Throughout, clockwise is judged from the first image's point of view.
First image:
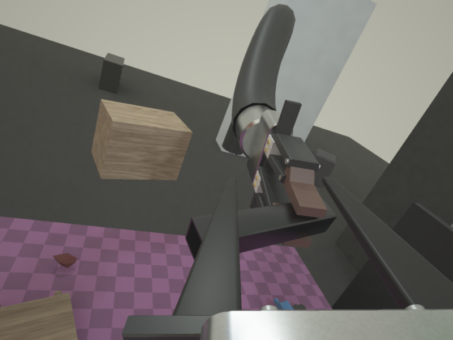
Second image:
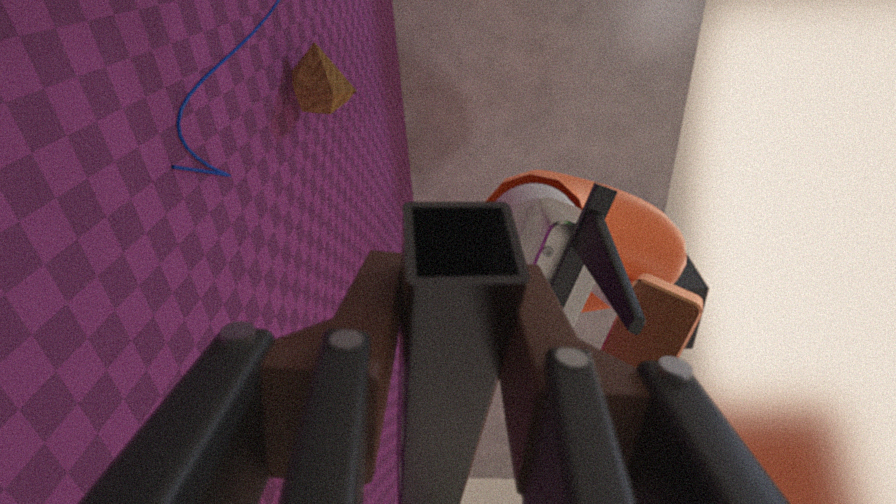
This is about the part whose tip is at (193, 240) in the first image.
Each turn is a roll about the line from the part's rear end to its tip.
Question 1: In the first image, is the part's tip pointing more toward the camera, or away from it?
Toward
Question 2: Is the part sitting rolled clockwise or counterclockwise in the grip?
Clockwise
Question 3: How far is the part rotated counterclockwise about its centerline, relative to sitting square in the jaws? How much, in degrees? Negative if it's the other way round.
-8
